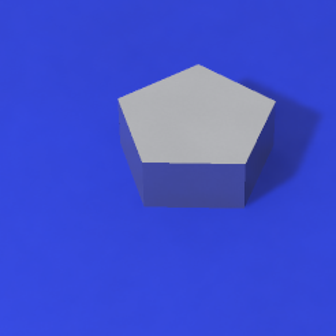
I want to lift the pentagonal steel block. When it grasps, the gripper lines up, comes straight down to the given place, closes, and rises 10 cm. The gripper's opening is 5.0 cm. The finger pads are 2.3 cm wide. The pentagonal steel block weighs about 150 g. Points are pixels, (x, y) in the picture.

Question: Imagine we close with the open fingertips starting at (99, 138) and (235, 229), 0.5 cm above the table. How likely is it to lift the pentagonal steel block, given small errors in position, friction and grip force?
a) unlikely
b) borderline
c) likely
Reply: b
